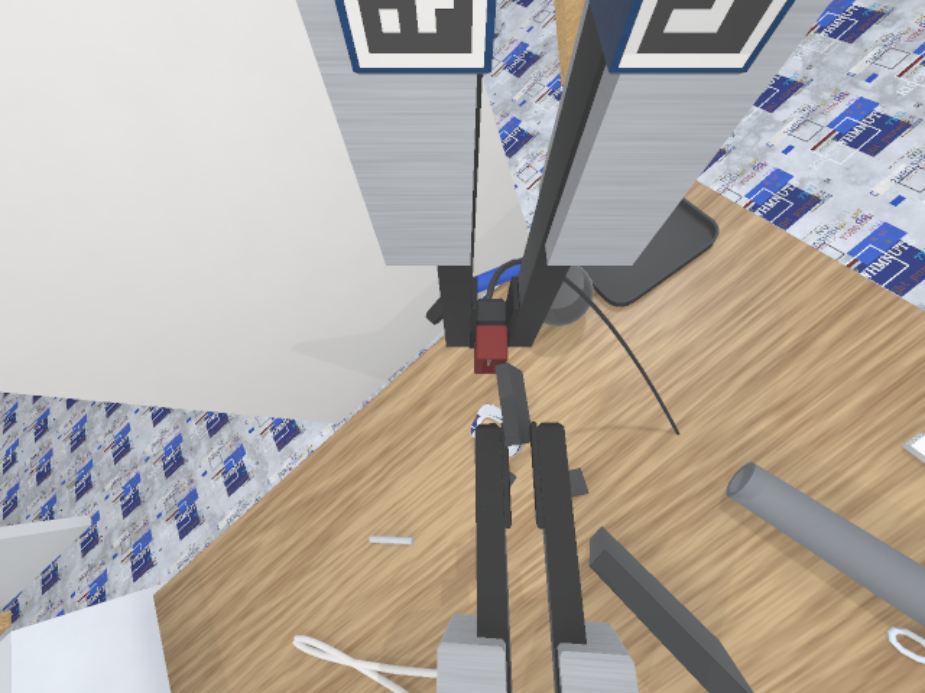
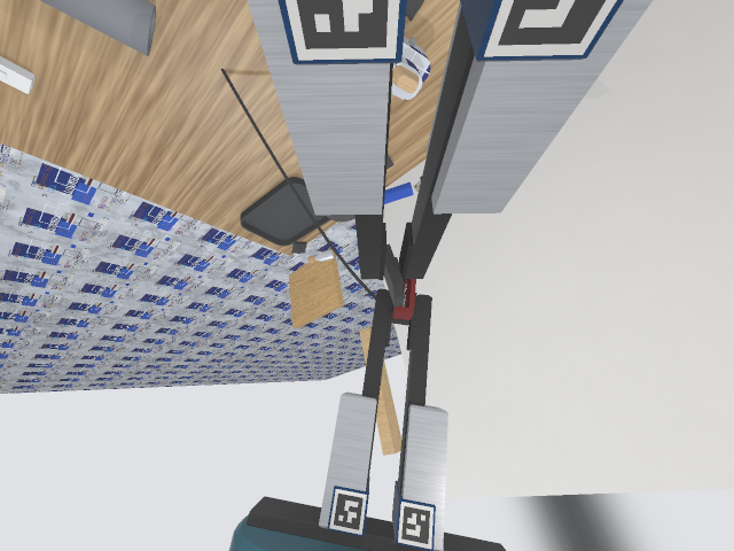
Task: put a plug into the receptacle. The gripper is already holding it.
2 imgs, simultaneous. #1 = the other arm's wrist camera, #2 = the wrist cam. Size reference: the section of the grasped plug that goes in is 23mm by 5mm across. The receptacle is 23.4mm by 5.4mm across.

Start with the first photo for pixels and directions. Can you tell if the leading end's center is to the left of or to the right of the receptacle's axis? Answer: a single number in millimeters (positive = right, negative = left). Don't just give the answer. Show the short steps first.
Leading end at (509, 367), receptacle at (489, 366)
Gap along the axis ≈ 0.8 mm
Pushed straight in, it lands at (509, 365)
Its miss has a component of 20.1 px right
Scale that way ≈ 2.53 px/mm
Offset = 20.1 / 2.53 = 7.9 mm
Final answer: 7.9
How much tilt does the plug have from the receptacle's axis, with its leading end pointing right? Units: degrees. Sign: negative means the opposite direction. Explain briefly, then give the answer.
Leading end at (509, 367)
20 mm back along its center line: (517, 419)
If it were straight, that would be at (511, 419)
The difference has a component of 5.8 px right
At about 2.66 px/mm, that's 5.8 / 2.66 = 2.2 mm
Its back end leans asin(2.2 / 20) = 6° that way, so its leading end points left
Final answer: -6
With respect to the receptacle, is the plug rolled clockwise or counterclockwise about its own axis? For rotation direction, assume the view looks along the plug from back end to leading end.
Counterclockwise
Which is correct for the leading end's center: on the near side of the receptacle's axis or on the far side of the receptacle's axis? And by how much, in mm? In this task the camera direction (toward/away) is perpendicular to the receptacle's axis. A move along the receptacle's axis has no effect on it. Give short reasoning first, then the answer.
The first photo: leading end at (509, 367), receptacle at (489, 366)
The second photo: leading end at (392, 289), receptacle at (406, 289)
Let g be the gap along the axis, d the offset away from the first photo's camera, and s the offset to the right in the first photo
s ≈ 8.0 mm
In the first photo it looks 0.5 mm out along the axis: 0.98 g + 0.2 d - 0.01 s = 0.5
In the second photo it looks -2.4 mm out along the axis: 0.46 g + 0.86 d - 0.24 s = -2.4
Solving: g = 0.8 mm, d = -1.0 mm
Final answer: 1.0 mm to the near side
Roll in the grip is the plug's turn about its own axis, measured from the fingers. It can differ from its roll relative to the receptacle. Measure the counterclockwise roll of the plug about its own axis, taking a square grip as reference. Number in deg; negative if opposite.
14
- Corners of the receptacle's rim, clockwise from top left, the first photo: (484, 360), (499, 360), (493, 372), (481, 372)
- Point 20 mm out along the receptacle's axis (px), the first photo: (490, 417)
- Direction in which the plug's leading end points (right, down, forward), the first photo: [-0.11, -0.96, 0.26]
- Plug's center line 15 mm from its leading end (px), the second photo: (392, 277)
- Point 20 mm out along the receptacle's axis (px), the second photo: (410, 272)
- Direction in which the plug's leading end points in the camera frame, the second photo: [0.11, 0.49, 0.86]
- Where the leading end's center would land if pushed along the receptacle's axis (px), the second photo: (392, 290)
